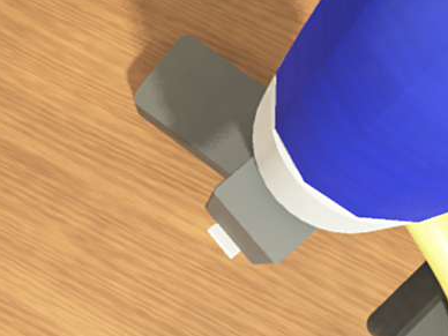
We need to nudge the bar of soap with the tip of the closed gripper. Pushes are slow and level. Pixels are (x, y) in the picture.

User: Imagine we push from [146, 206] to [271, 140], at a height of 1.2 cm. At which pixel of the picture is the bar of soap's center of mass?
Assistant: [212, 110]

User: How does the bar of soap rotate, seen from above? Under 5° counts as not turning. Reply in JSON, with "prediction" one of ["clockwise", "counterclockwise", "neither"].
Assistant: {"prediction": "counterclockwise"}
